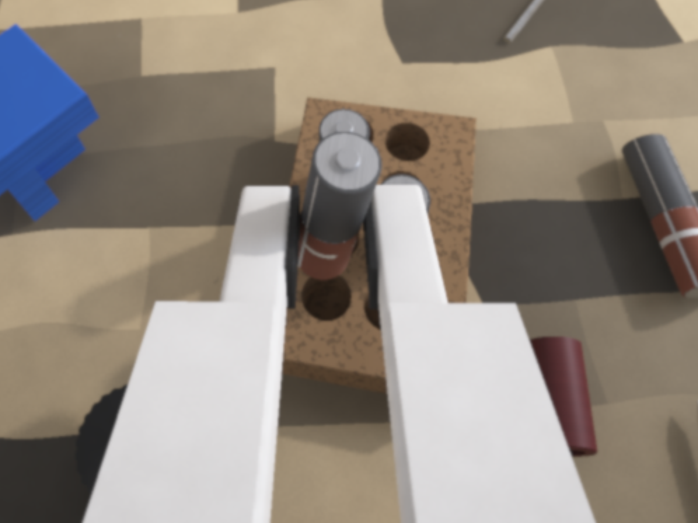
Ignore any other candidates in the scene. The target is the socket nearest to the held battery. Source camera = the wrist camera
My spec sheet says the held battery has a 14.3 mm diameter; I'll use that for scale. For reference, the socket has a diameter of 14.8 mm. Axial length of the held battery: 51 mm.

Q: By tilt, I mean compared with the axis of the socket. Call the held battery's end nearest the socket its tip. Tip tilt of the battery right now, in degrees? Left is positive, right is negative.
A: +7°
